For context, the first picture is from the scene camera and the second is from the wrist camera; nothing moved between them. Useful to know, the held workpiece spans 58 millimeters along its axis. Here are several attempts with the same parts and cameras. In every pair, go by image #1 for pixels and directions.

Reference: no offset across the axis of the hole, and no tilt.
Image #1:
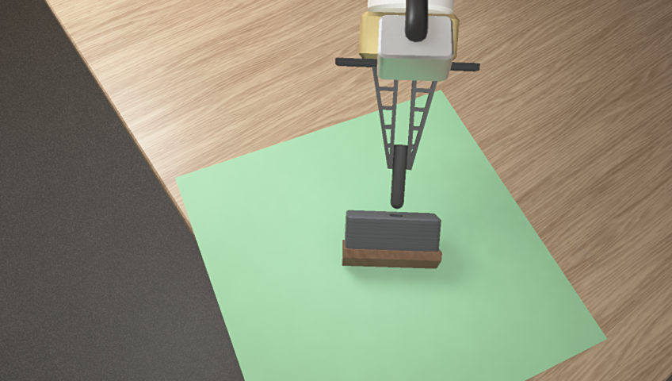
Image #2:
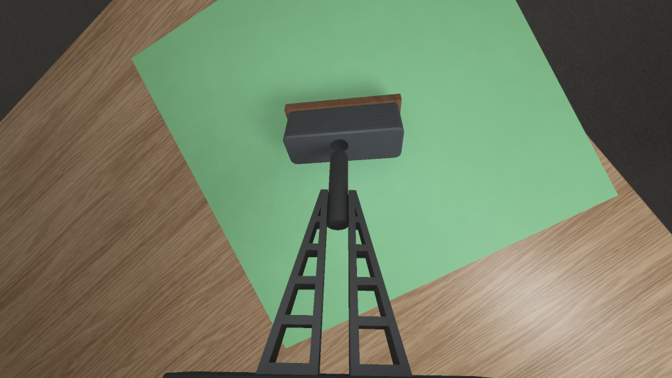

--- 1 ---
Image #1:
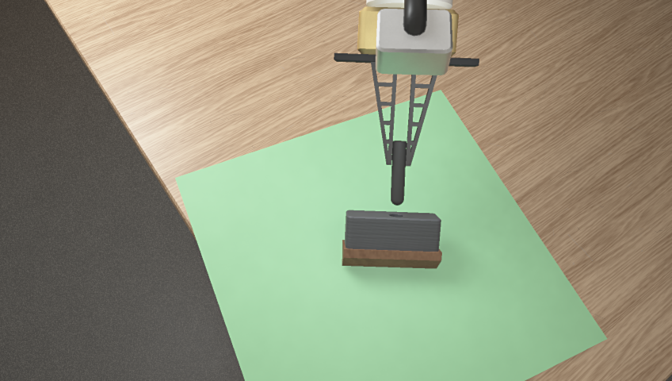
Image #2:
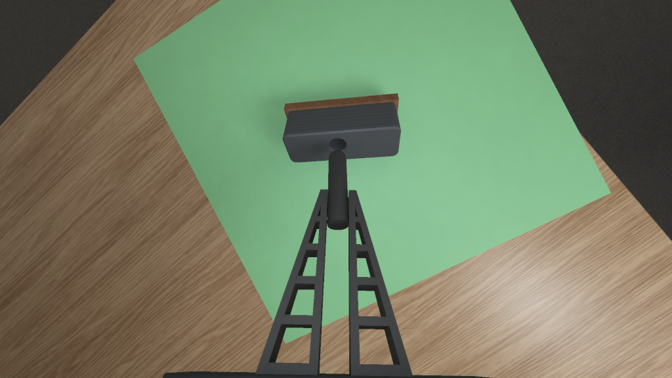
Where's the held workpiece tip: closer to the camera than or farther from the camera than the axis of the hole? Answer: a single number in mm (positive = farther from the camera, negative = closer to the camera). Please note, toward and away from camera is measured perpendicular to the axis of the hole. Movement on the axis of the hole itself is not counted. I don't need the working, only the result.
-1.7
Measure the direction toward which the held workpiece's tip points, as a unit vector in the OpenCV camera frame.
[-0.02, 0.98, 0.18]
